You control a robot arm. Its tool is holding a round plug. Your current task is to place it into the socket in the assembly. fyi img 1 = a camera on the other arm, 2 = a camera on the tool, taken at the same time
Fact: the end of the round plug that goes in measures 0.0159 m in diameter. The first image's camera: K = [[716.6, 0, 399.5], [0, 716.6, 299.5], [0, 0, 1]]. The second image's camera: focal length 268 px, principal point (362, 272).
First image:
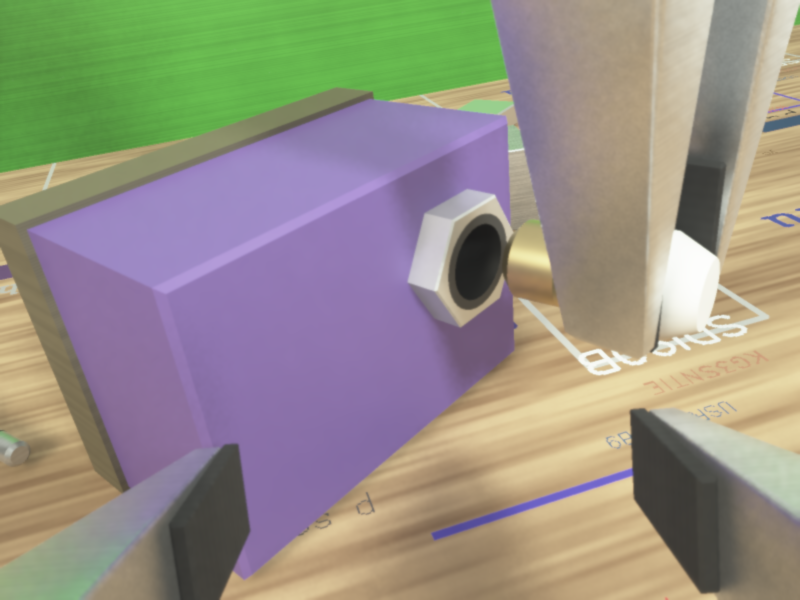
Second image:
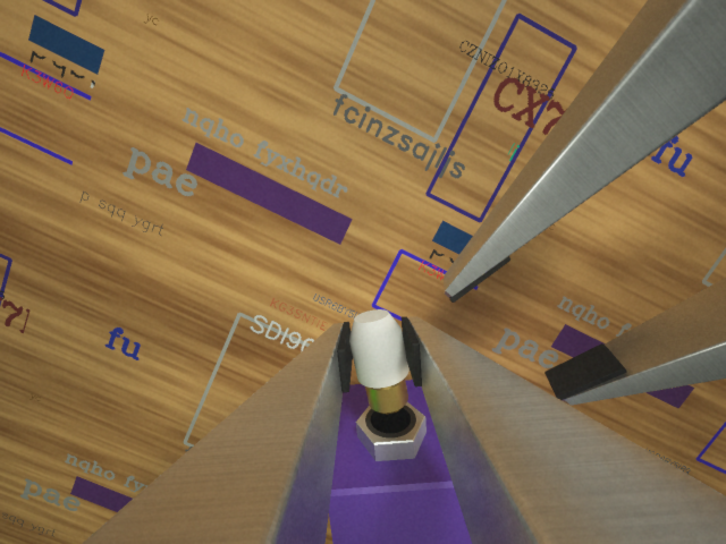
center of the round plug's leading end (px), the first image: (515, 256)
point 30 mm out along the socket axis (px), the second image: (384, 350)
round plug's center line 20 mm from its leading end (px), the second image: (380, 357)
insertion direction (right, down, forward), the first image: [-0.75, -0.26, 0.61]

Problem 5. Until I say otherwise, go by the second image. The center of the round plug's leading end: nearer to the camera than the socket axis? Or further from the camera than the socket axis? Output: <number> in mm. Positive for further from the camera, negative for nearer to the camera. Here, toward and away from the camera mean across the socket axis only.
-3.6

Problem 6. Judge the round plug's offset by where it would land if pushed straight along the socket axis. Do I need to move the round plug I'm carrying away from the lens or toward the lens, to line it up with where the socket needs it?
I need to move it away from the lens.

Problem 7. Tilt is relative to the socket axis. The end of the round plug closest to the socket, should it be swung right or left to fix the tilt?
It should be swung left.

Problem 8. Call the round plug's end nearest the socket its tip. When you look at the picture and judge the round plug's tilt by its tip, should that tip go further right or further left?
The tip should go further left.
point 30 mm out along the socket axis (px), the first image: (610, 299)
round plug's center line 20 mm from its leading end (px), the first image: (612, 275)
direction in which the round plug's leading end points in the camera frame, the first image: [-0.81, -0.21, 0.54]
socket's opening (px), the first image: (478, 262)
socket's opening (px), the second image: (390, 418)
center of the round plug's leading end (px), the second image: (389, 404)
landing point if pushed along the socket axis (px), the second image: (391, 424)
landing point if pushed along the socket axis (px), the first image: (477, 246)
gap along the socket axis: 9.2 mm

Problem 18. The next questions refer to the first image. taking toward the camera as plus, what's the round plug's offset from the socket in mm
+1.9 mm
